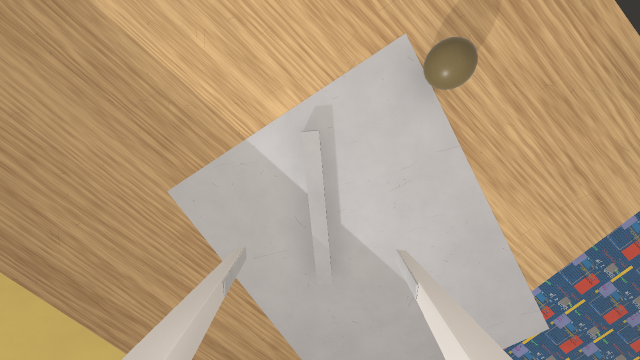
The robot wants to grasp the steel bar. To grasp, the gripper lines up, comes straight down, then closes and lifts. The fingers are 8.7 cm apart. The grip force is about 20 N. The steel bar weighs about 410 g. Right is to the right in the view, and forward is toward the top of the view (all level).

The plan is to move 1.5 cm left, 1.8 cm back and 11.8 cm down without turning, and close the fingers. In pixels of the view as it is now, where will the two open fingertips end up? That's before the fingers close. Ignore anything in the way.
(267, 209) and (348, 210)

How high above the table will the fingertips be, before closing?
0.9 cm

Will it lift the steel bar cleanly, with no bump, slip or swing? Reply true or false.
true

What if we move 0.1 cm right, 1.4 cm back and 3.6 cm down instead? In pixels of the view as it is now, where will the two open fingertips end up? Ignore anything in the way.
(264, 244) and (381, 245)

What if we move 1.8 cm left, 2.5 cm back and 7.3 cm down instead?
(253, 234) and (349, 236)
